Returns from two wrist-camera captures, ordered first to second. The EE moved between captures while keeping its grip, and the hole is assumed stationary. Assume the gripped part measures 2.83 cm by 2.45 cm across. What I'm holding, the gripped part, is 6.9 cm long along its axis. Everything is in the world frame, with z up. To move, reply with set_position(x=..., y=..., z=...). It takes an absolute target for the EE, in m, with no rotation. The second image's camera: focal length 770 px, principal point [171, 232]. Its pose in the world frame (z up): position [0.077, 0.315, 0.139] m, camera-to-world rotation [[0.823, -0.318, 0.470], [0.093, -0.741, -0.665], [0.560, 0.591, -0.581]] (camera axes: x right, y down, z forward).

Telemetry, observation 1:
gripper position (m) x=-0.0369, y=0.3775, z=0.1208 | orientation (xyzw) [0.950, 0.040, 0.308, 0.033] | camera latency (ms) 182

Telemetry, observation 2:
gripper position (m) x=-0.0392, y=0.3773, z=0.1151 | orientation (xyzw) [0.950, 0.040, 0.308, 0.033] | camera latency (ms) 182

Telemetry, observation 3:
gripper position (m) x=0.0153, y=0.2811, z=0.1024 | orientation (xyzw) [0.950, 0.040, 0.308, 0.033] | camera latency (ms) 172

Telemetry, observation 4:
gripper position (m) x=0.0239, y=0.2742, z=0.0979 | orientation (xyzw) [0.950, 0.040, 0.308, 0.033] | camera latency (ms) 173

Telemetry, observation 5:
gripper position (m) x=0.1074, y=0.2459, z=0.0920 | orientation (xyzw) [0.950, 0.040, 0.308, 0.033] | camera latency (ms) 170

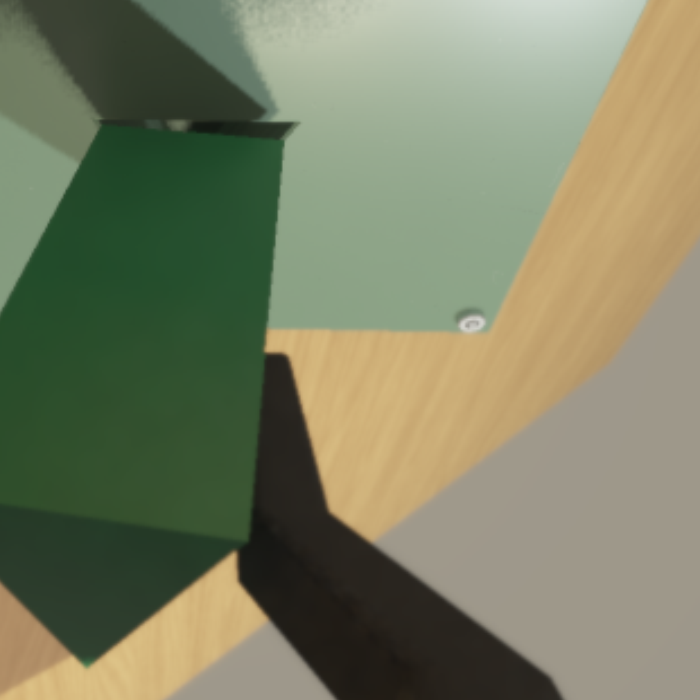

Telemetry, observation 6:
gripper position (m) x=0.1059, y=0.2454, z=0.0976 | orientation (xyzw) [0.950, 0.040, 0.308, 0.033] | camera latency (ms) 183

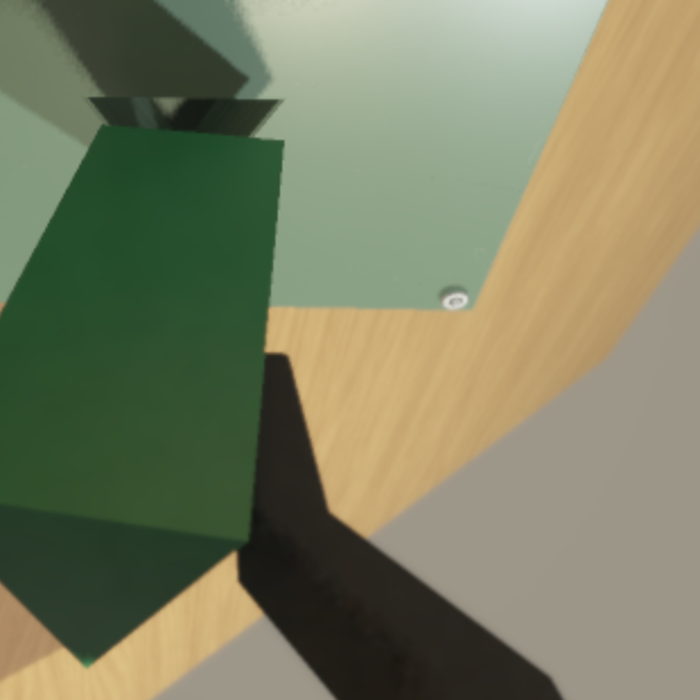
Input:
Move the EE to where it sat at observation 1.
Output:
set_position(x=-0.0369, y=0.3775, z=0.1208)

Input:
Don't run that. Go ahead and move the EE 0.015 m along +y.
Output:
set_position(x=0.1059, y=0.2604, z=0.0976)
